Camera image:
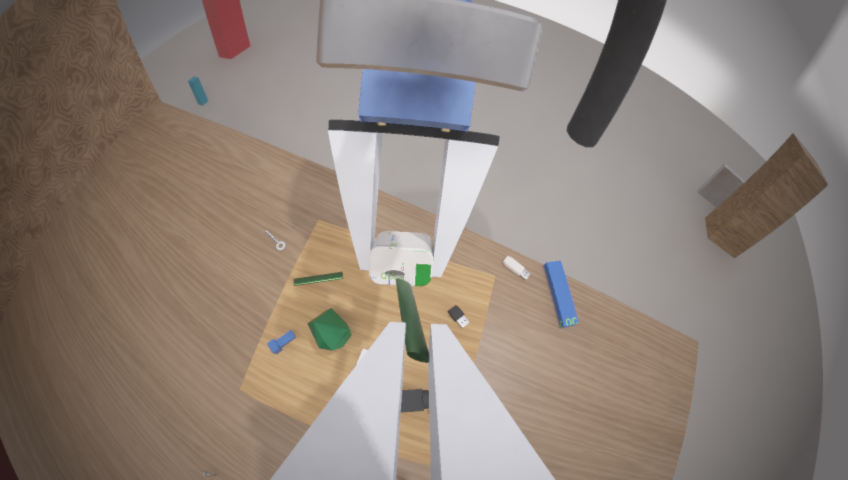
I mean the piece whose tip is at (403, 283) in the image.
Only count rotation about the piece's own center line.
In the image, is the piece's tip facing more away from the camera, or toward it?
away
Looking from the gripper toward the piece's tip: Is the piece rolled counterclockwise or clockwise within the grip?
clockwise
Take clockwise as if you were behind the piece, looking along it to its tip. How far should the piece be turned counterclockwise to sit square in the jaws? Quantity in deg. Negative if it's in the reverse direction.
27
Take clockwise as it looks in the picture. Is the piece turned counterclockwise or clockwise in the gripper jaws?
clockwise
